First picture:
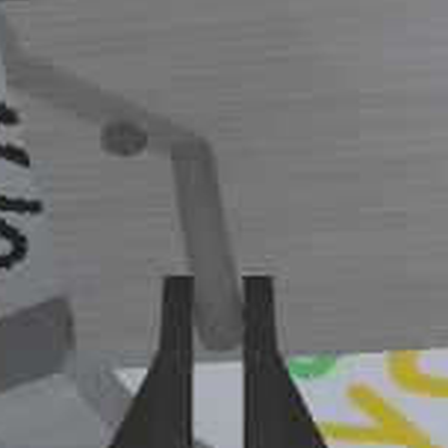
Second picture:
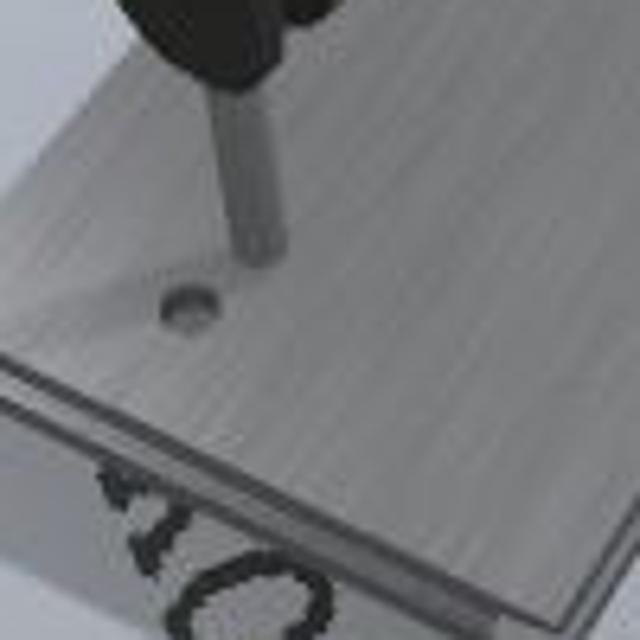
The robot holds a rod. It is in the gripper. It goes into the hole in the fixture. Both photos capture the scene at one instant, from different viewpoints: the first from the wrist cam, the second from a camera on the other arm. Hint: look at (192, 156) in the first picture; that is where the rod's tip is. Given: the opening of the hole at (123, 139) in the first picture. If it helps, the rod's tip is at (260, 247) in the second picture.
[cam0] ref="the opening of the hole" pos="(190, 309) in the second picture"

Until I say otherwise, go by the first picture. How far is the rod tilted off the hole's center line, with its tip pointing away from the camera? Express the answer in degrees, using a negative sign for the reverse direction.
+7
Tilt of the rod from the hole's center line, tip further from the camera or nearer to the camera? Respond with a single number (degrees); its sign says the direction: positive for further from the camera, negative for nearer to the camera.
+7
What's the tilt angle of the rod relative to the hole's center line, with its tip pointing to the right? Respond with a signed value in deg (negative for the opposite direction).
-6
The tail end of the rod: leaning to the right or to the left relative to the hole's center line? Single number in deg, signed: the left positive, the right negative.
-6
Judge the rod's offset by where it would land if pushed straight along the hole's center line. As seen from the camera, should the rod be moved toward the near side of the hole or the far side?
near
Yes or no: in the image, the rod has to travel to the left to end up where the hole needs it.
Yes
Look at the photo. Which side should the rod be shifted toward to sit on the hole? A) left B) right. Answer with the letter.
A
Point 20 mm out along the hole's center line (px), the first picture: (115, 277)
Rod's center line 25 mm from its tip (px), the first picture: (218, 312)
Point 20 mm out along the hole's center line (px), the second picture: (157, 149)
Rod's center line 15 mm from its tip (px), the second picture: (237, 104)
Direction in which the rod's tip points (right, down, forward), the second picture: [0.01, 0.62, 0.78]
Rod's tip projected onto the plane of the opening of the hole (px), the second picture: (261, 256)
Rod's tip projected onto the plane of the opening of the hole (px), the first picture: (192, 148)
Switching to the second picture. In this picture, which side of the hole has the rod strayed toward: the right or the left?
It has strayed toward the right.
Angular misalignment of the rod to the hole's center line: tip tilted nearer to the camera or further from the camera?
Nearer
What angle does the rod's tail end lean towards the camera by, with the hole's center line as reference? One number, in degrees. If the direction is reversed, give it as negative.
-9
